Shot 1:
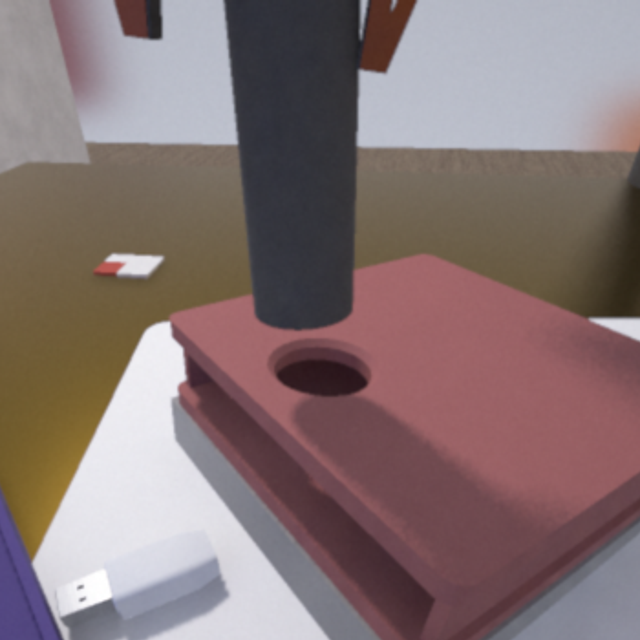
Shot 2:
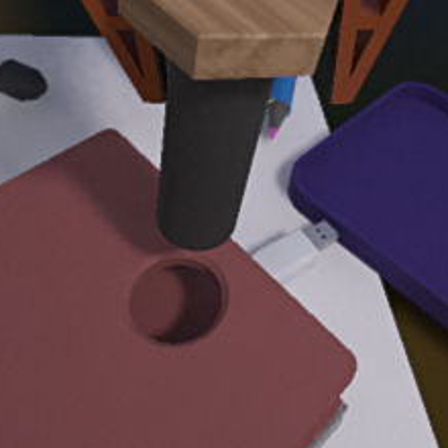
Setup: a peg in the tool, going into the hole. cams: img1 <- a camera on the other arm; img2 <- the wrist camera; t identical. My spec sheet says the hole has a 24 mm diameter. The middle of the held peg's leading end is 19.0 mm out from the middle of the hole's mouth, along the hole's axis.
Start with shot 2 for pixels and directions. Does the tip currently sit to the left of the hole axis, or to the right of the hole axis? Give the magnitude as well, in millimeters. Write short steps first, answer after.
Tip at (196, 216), hole at (176, 294)
Gap along the axis ≈ 19.0 mm
Pushed straight in, it lands at (197, 257)
Its miss has a component of 21.8 px right
Scale that way ≈ 3.82 px/mm
Offset = 21.8 / 3.82 = 5.7 mm
=> 5.7 mm right
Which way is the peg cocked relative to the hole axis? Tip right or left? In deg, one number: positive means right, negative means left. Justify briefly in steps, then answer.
Tip at (196, 216)
50 mm back along its center line: (223, 62)
If it were straight, that would be at (196, 57)
The difference has a component of 26.7 px right
At about 5.36 px/mm, that's 26.7 / 5.36 = 5.0 mm
Its rear end leans asin(5.0 / 50) = 6° that way, so its tip points left
=> -6
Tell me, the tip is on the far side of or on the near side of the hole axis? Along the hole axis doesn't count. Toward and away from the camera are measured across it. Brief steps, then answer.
Shot 2: tip at (196, 216), hole at (176, 294)
Shot 1: tip at (303, 309), hole at (323, 364)
Let g be the gap along the axis, d the offset away from shot 2's camera, and s the offset to the right in shot 2
s ≈ 5.7 mm
In shot 2 it looks 18.1 mm out along the axis: 0.48 g + 0.88 d - 0.03 s = 18.1
In shot 1 it looks 10.8 mm out along the axis: 0.86 g - 0.51 d - 0.02 s = 10.8
Solving: g = 18.9 mm, d = 10.5 mm
=> far side
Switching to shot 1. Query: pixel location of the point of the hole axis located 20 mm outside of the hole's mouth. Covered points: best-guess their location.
(331, 285)
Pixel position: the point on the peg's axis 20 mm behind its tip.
(299, 203)
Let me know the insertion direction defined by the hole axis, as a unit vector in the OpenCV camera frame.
[-0.03, 0.77, 0.63]
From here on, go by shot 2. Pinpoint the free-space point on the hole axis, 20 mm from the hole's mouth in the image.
(173, 252)
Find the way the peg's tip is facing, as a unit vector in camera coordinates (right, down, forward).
[-0.18, 0.70, 0.69]
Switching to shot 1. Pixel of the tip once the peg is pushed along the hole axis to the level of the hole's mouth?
(298, 387)
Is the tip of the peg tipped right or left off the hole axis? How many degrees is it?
6° right
